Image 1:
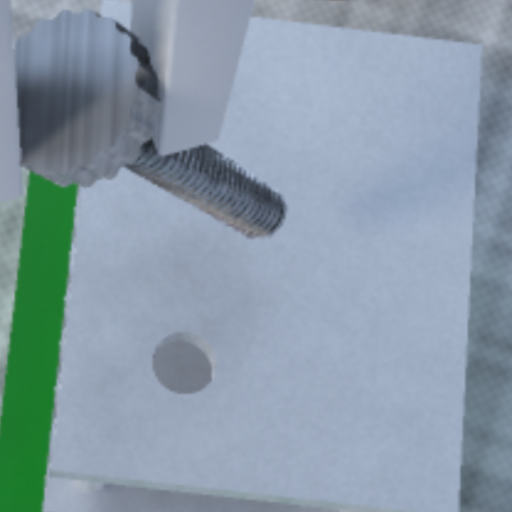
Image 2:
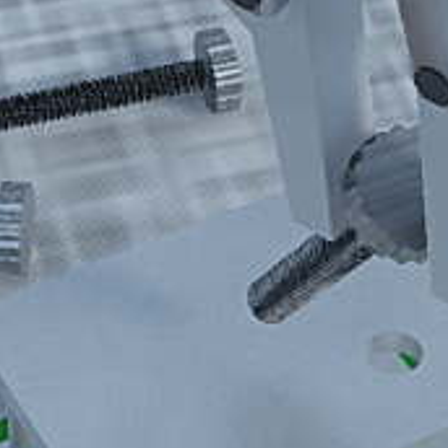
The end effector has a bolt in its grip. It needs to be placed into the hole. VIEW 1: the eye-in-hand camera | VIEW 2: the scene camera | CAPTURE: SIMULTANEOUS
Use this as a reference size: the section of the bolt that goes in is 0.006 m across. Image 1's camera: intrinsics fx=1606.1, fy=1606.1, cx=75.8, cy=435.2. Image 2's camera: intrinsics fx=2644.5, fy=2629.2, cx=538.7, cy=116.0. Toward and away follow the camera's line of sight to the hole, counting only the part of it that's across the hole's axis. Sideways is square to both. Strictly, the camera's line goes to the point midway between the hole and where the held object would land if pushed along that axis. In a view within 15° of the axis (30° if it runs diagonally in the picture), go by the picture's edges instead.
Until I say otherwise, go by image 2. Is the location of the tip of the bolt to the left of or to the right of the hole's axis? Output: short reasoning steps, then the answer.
Bottom at x=269, y=301, hole at x=393, y=352
Gap along the axis ≈ 11.1 mm
Pushed straight in, it lands at x=268, y=364
Its miss has a component of 124.6 px to the left
Scale that way ≈ 8.26 px/mm
Offset = 124.6 / 8.26 = 15.1 mm
Final answer: Left

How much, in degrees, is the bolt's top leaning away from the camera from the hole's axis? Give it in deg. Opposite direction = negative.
-25

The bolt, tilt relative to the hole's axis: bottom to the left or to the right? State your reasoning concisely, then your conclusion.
Bottom at x=269, y=301
30 mm back along its center line: x=371, y=223
If it were straight, that would be at x=271, y=114
The difference has a component of 104.4 px to the right
At about 9.15 px/mm, that's 104.4 / 9.15 = 11.4 mm
Its top leans asin(11.4 / 30) = 22° that way, so its bottom points to the left
Final answer: Left

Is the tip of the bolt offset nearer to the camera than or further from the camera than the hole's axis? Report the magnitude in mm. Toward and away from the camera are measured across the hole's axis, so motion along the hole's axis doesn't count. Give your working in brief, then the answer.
Image 2: bottom at x=269, y=301, hole at x=393, y=352
Image 1: bottom at x=261, y=214, hole at x=184, y=363
Let g be the gap along the axis, d the offset away from image 2's camera, and s the offset to the right in image 2
s ≈ -15.1 mm
In image 2 it looks 5.3 mm out along the axis: 0.68 g + 0.73 d + 0.03 s = 5.3
In image 1 it looks 0.9 mm across the axis (right is positive): 0.98 d - 0.22 s = 0.9
Solving: g = 11.1 mm, d = -2.5 mm
Final answer: Nearer, 2.5 mm

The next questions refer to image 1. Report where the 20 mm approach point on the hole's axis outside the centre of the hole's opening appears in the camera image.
x=208, y=309

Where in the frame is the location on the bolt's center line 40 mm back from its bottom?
x=75, y=98

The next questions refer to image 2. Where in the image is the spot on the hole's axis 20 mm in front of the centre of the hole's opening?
x=400, y=237

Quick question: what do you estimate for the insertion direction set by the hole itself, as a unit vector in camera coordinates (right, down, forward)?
[-0.08, 0.74, 0.67]

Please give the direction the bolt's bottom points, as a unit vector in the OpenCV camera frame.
[-0.45, 0.34, 0.82]

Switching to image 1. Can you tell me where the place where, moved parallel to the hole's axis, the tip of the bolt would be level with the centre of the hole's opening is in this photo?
x=245, y=248
